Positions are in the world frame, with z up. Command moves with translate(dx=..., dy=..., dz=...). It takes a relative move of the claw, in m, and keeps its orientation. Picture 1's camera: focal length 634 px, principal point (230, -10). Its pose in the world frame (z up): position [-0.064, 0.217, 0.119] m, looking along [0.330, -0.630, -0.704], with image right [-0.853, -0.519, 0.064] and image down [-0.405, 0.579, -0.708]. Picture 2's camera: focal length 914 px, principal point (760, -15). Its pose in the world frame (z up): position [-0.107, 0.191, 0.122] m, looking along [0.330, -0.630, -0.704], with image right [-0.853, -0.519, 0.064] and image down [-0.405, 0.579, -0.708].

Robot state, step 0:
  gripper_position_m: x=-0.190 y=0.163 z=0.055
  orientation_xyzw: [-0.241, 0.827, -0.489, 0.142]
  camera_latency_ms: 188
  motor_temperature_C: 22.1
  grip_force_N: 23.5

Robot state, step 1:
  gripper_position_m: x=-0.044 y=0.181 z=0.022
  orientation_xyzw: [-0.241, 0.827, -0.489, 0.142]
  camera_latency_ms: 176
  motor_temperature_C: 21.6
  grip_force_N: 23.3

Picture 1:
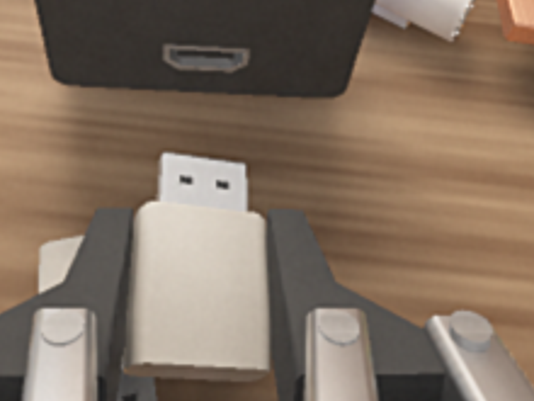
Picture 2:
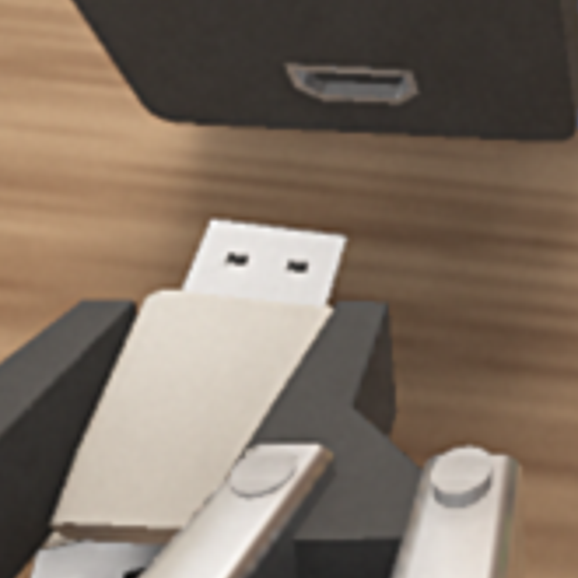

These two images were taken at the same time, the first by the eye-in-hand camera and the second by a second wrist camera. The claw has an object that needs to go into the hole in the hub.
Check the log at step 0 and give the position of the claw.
x=-0.190 y=0.163 z=0.055
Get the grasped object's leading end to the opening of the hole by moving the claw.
translate(dx=0.012, dy=-0.021, dz=-0.002)
